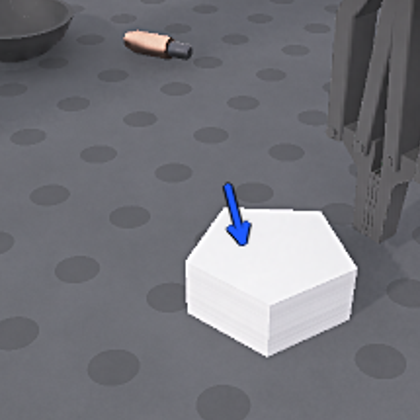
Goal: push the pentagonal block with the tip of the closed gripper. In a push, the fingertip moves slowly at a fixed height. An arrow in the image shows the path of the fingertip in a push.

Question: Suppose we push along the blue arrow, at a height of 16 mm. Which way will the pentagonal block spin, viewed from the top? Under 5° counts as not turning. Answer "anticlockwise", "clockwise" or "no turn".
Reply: anticlockwise

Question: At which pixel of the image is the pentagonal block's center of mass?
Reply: (269, 274)

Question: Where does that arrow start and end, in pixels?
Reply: From (227, 186) to (242, 241)
